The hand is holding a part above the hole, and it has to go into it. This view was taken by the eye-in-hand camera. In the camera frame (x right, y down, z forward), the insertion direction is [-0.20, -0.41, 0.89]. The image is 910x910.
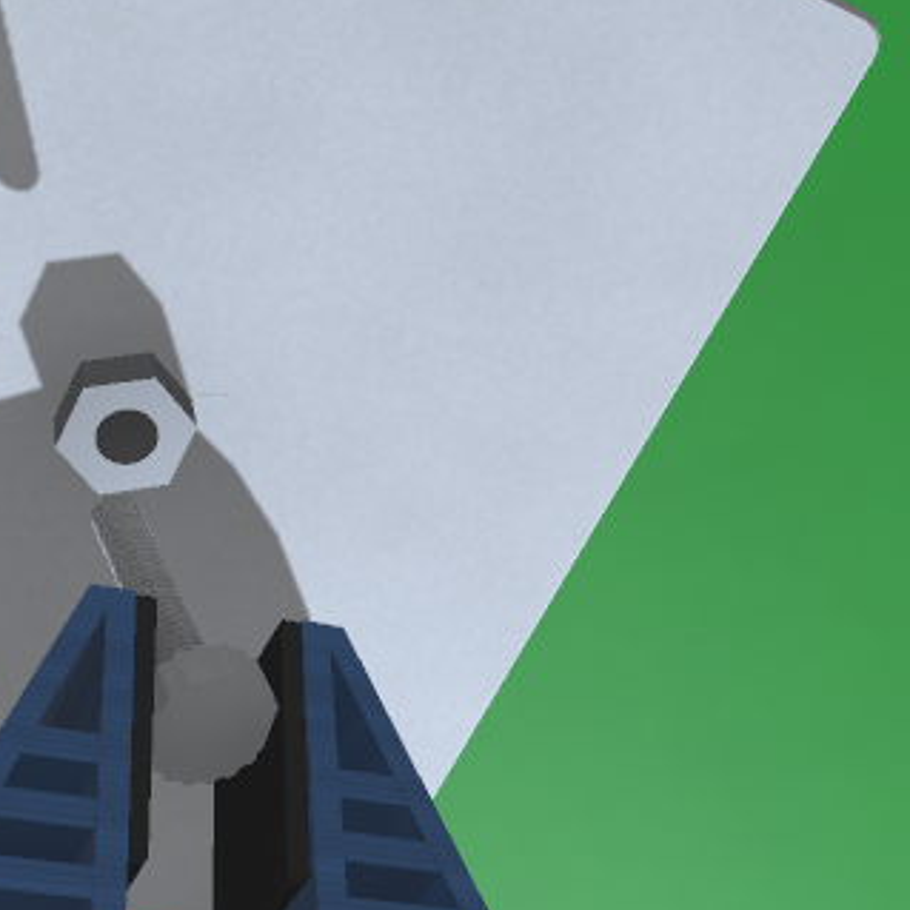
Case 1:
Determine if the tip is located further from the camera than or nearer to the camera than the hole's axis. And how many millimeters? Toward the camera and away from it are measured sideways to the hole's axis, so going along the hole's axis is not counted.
2 mm further
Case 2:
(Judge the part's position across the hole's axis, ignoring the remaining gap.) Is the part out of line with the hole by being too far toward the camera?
No
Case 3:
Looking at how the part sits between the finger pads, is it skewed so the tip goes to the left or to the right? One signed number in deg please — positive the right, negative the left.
-12
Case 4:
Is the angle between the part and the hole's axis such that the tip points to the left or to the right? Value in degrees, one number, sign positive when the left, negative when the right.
11
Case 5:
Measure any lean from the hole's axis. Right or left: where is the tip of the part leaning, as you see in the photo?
left
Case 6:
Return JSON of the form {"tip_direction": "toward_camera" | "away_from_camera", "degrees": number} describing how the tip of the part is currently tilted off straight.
{"tip_direction": "toward_camera", "degrees": 5}
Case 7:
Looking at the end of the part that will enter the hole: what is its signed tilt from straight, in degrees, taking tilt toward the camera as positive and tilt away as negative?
5°
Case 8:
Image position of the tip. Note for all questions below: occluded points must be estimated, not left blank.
(114, 512)
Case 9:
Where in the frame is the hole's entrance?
(126, 437)
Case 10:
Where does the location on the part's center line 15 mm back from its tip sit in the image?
(165, 625)
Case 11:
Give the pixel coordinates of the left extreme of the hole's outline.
(95, 441)
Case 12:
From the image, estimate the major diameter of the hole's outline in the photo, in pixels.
64
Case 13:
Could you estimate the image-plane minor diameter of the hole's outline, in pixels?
55
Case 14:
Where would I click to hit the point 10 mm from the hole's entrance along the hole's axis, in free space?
(135, 498)
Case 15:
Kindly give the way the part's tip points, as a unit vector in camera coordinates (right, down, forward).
[-0.38, -0.45, 0.81]
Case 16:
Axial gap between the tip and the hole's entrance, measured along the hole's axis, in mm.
8 mm
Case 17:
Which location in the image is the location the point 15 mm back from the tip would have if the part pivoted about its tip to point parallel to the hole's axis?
(126, 620)
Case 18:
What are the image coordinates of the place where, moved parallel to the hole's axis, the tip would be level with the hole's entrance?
(108, 463)
